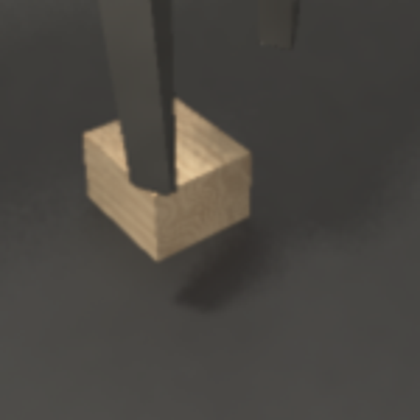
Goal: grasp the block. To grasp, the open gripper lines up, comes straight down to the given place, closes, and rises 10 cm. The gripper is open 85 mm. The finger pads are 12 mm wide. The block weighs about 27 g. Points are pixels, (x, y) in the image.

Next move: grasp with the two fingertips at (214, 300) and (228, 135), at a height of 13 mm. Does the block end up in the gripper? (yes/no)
no
